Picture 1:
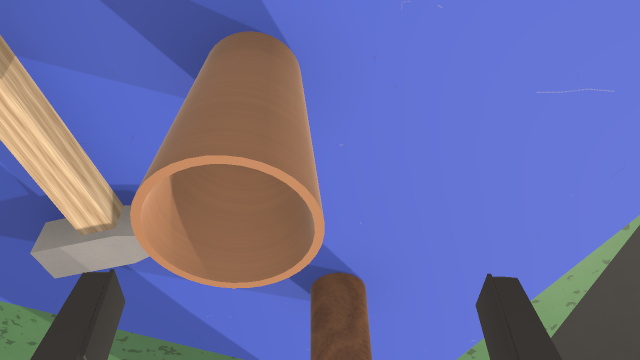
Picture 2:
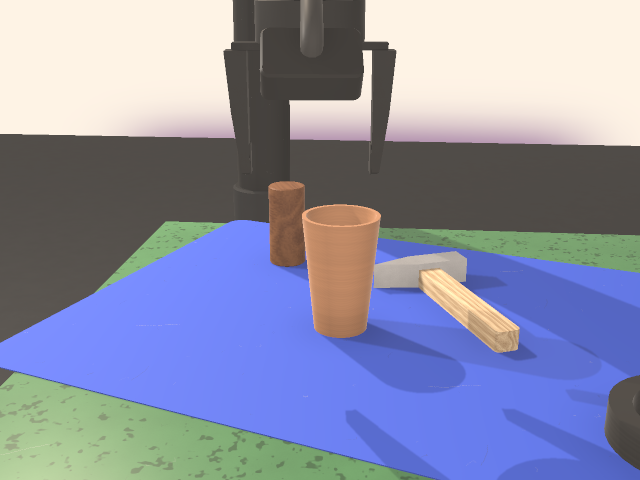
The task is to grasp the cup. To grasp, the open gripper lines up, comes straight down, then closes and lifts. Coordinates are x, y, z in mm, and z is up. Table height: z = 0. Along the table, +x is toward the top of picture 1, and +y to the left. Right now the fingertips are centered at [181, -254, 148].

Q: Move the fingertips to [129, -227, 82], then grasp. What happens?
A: It slips out as the fingers close.

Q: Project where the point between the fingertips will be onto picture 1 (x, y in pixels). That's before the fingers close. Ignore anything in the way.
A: [242, 234]

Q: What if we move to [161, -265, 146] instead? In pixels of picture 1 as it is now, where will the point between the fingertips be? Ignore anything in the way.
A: [340, 322]

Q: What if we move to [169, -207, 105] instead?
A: [165, 206]

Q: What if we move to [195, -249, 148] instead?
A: [281, 252]

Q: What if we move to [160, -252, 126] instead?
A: [299, 271]
